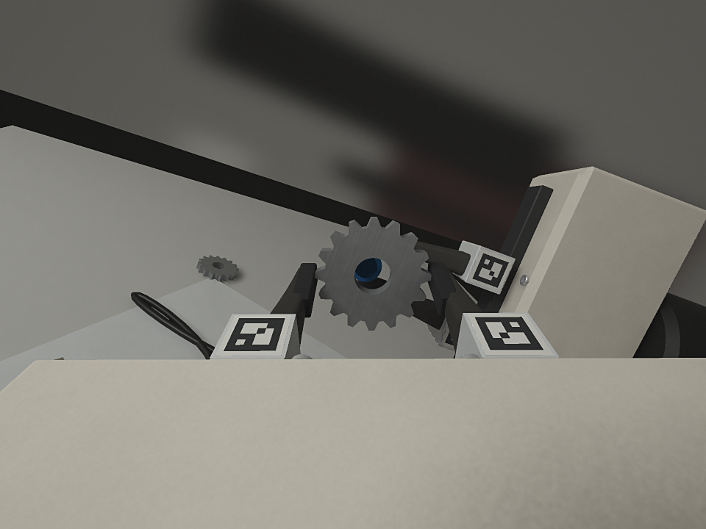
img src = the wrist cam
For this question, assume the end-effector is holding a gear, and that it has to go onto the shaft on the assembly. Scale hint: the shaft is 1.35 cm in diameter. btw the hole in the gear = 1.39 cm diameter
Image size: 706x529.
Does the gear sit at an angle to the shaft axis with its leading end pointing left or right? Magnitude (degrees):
0 degrees
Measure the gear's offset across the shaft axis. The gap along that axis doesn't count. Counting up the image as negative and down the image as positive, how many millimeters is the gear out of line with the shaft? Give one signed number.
+0.9 mm
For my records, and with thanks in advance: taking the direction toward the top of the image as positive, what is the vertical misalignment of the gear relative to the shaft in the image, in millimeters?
-0.9 mm
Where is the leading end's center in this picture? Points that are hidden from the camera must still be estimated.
(372,271)
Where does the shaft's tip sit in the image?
(365,266)
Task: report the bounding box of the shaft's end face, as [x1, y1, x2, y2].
[354, 255, 377, 278]
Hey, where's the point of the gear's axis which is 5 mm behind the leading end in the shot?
(372,275)
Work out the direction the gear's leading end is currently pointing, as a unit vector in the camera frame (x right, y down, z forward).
[0.02, -0.21, 0.98]
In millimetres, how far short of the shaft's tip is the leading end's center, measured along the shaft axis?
Can't tell exactly from nearly end-on: about 0 to 16 mm. A look from the side would help.
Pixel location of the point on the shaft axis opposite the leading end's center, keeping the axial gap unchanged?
(366,269)
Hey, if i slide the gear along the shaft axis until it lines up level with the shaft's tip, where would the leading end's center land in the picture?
(371,269)
